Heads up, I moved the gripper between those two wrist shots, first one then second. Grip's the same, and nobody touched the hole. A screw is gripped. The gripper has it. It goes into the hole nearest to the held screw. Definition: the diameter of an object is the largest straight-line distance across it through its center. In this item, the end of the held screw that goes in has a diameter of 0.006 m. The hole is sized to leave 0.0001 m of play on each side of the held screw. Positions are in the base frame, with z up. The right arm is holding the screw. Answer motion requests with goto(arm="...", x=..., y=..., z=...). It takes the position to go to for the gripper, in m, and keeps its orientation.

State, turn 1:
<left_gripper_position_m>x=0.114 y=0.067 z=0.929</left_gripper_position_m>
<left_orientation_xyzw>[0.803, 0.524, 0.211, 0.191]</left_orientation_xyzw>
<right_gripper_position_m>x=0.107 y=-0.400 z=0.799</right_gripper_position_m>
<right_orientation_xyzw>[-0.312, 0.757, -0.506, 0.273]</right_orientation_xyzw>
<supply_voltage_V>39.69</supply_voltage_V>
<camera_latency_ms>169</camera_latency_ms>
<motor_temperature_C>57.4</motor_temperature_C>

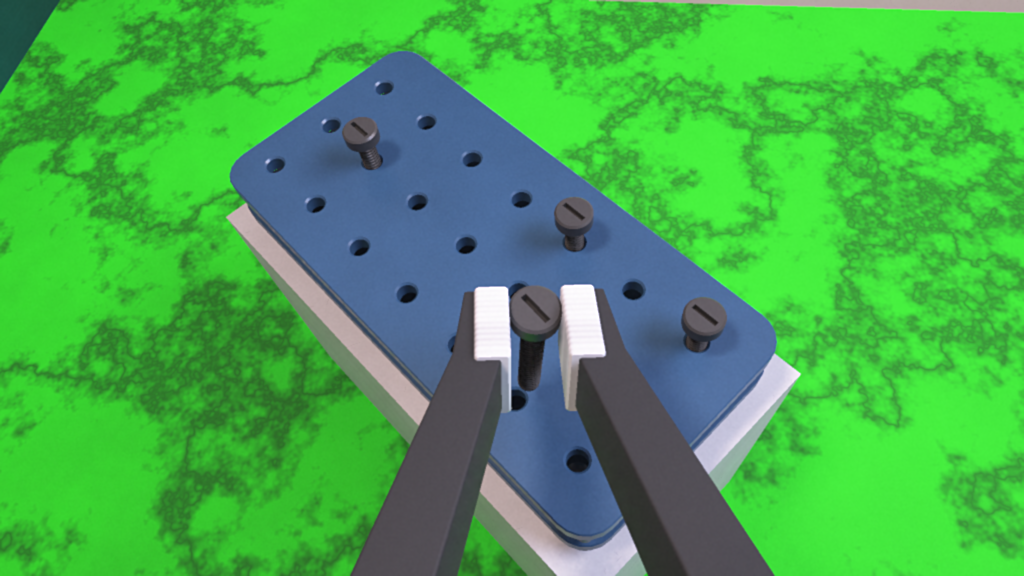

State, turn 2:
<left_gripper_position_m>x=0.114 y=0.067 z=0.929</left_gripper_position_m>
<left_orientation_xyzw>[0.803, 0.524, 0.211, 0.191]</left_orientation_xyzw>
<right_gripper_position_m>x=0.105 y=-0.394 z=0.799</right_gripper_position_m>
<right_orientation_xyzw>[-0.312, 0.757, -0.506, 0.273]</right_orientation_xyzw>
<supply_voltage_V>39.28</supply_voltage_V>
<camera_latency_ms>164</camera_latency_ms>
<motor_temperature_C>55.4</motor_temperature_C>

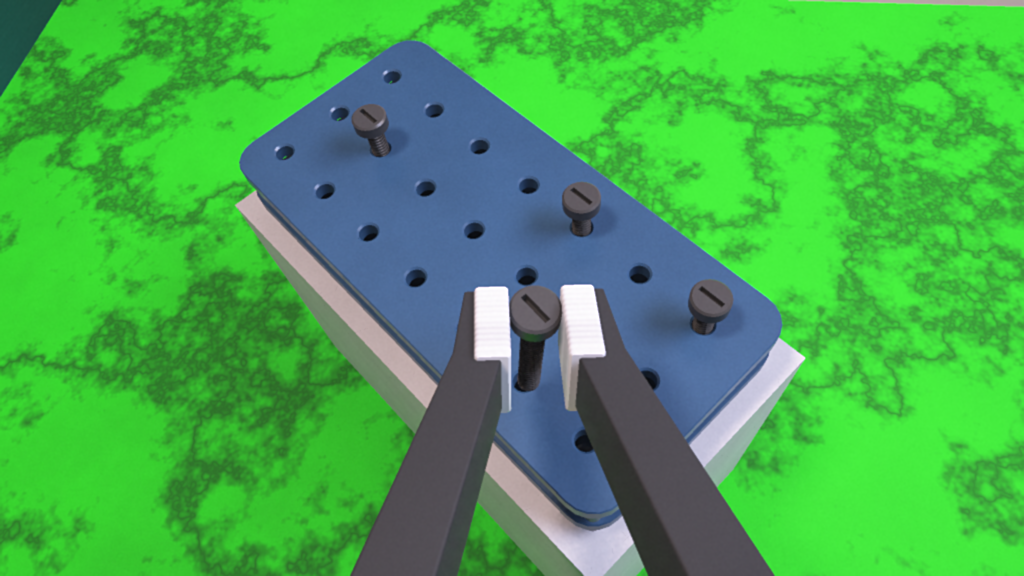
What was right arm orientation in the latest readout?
[-0.312, 0.757, -0.506, 0.273]
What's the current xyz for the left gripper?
x=0.114 y=0.067 z=0.929
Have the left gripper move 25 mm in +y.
goto(arm="left", x=0.114, y=0.092, z=0.929)
